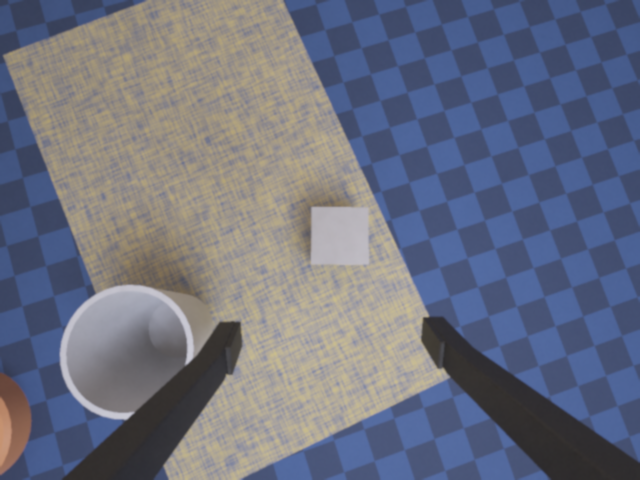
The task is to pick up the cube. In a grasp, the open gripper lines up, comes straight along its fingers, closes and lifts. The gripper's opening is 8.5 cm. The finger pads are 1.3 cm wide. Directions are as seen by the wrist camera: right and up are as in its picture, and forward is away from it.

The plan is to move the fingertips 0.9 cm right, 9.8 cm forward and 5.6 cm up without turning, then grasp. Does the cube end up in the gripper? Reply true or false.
true
